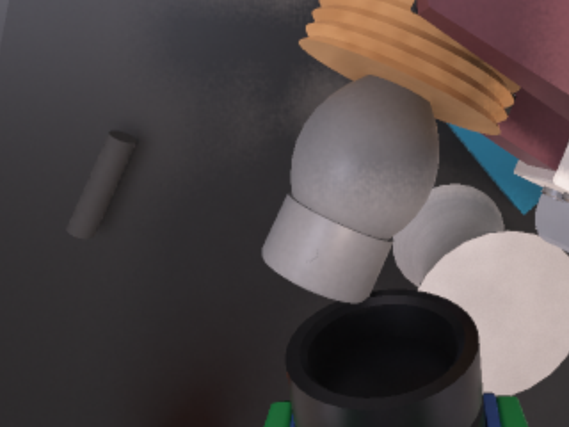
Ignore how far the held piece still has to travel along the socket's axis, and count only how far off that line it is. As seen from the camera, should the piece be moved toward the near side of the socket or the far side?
near
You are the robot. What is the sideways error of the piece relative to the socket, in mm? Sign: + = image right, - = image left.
-7.7 mm
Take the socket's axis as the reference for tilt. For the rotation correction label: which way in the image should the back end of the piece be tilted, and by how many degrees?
Left, 31°
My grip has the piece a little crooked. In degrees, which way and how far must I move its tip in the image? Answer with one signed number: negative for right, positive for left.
-31°
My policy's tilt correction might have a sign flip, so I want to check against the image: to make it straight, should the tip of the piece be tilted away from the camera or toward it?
The tip should be tilted away from the camera.
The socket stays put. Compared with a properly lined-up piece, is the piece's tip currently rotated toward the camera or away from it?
The tip is rotated 12° toward the camera.
